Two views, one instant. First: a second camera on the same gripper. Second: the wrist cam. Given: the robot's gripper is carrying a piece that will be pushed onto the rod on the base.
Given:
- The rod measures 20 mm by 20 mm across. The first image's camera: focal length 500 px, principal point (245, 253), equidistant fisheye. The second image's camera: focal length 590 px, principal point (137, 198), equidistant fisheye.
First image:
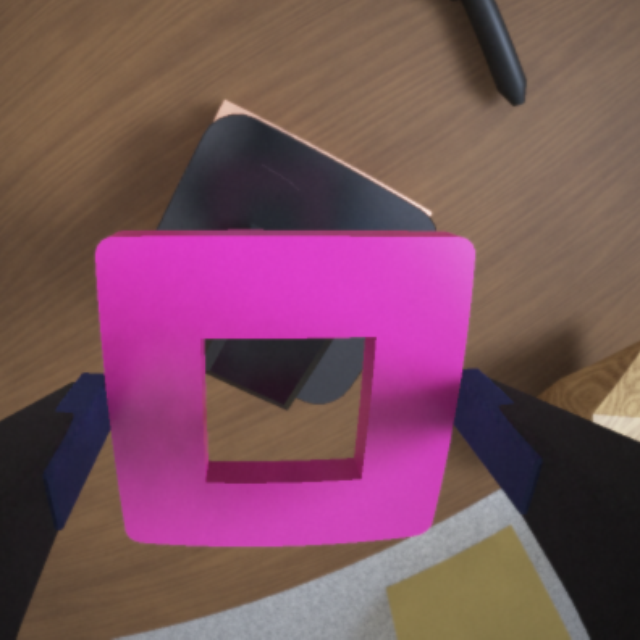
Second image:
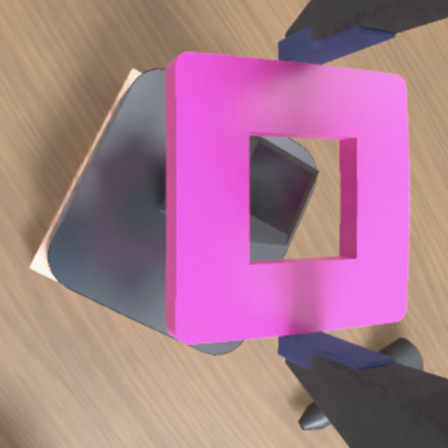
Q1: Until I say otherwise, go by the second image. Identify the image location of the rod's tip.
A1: (272, 188)
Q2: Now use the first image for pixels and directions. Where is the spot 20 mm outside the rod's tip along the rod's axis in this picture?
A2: (267, 413)
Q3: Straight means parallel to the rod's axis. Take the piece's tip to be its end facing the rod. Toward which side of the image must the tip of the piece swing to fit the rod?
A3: Right
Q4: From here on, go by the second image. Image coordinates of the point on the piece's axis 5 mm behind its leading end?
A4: (302, 198)
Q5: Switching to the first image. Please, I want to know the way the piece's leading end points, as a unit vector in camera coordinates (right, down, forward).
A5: [0.00, -0.18, 0.98]
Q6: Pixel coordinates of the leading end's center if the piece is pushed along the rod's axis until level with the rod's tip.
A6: (281, 363)
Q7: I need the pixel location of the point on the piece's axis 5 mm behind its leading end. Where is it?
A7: (286, 411)
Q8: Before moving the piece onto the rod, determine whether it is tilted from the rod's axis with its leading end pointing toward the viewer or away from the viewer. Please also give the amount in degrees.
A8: 4° away
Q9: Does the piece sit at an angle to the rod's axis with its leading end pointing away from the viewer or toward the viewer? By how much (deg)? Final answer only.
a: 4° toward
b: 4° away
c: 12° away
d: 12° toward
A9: b
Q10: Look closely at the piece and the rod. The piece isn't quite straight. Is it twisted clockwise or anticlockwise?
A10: anticlockwise
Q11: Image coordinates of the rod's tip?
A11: (267, 355)
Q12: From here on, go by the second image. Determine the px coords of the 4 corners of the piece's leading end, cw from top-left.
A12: (165, 58), (387, 80), (387, 315), (165, 337)
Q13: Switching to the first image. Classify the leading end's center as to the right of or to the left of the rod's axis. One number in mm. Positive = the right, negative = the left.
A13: 2.6
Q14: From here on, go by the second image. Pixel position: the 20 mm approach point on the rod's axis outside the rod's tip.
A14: (313, 183)
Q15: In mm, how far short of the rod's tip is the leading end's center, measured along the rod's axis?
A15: 12.5 mm
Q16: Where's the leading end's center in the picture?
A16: (290, 198)
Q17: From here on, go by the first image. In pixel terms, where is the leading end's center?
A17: (284, 396)
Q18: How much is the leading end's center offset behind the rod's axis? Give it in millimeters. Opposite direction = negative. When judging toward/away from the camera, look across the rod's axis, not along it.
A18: 1.8
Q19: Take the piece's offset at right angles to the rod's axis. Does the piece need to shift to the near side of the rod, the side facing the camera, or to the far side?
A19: near
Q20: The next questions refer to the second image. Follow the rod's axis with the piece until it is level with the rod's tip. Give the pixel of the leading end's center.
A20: (266, 200)
